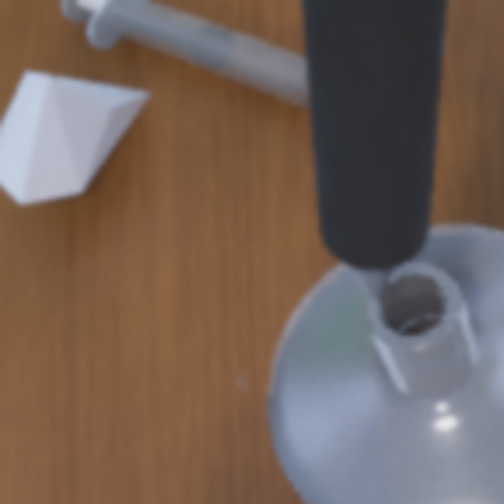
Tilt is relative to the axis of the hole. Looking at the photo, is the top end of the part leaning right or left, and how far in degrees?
Right, 11°

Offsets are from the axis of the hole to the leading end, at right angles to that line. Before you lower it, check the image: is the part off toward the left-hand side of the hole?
Yes

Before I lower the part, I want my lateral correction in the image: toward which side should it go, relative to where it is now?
The right.
